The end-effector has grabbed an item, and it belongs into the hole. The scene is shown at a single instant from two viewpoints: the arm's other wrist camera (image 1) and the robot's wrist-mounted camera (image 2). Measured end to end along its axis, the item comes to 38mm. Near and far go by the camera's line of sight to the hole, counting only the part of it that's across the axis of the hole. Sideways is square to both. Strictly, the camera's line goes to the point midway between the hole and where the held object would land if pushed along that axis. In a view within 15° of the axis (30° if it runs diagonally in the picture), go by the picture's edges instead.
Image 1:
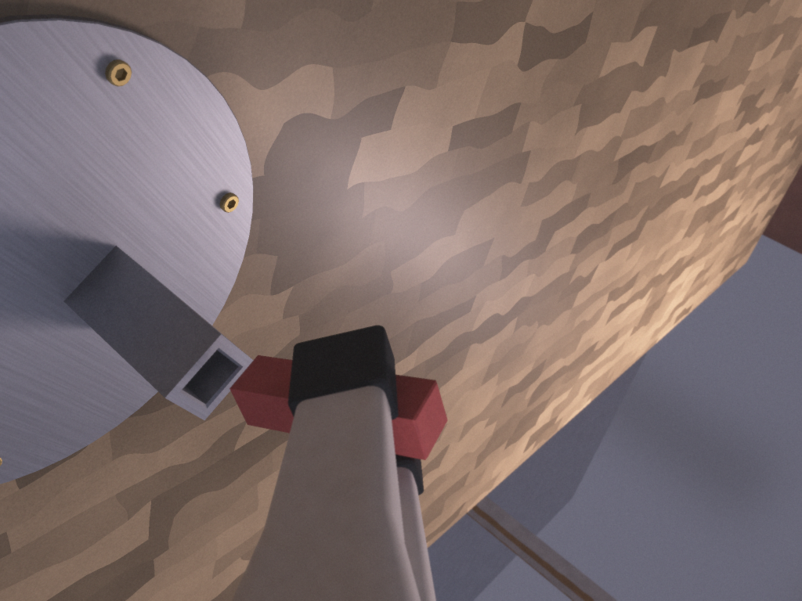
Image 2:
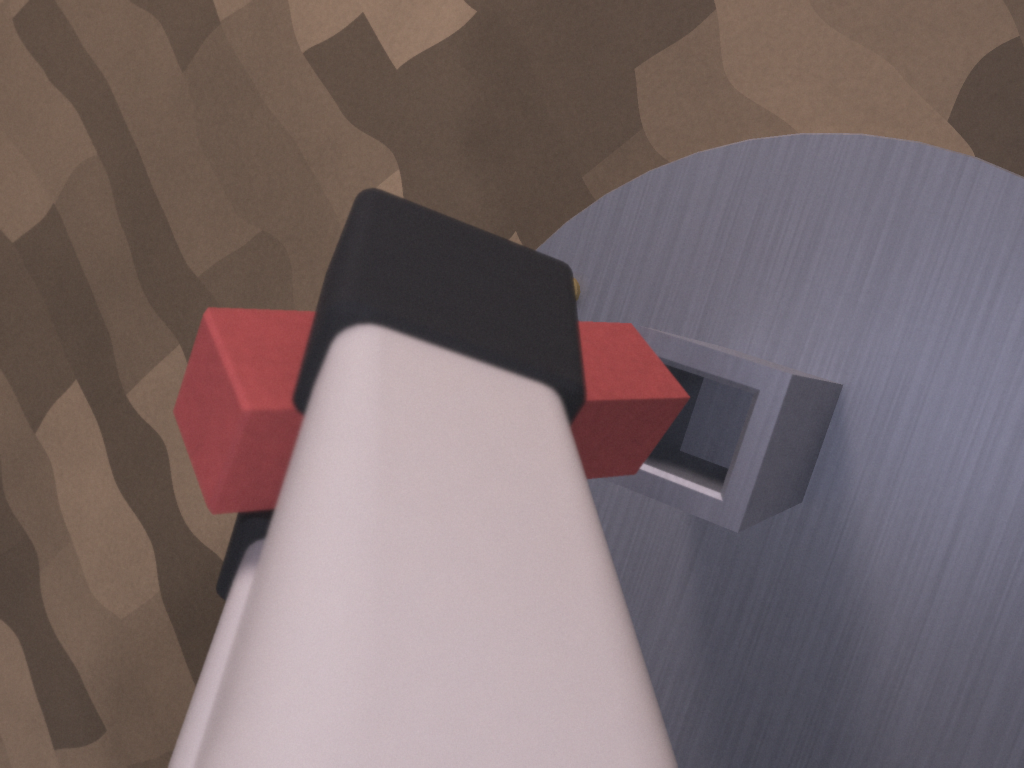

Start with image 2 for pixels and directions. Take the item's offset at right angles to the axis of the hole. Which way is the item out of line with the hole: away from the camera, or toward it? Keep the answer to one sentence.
It is out of line away from the camera.
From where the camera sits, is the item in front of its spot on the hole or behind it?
behind
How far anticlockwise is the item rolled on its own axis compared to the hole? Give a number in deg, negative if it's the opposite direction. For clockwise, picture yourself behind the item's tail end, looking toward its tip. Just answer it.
-25
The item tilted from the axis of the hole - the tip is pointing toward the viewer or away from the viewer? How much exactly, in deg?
toward, 26°
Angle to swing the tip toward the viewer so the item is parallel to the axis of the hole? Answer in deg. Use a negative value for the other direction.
-26
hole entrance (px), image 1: (212, 378)
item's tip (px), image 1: (251, 389)
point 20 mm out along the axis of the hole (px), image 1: (282, 441)
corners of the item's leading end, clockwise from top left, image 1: (256, 354), (272, 390), (246, 424), (228, 388)
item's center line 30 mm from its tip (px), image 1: (389, 413)
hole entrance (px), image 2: (686, 426)
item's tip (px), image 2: (636, 398)
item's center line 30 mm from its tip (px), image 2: (321, 407)
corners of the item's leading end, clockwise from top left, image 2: (634, 323), (693, 397), (638, 474), (585, 399)
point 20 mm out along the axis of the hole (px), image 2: (611, 429)
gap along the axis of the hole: 7 mm
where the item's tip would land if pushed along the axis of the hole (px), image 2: (660, 399)
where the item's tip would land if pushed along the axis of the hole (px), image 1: (227, 368)
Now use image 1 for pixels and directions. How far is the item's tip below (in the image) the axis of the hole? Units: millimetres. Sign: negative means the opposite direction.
-3
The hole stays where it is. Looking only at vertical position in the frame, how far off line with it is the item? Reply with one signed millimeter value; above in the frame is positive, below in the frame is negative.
+3 mm
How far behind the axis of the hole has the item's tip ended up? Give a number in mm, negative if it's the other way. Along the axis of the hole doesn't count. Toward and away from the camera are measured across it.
1
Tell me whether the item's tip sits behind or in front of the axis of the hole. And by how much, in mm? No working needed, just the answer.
behind, 1 mm
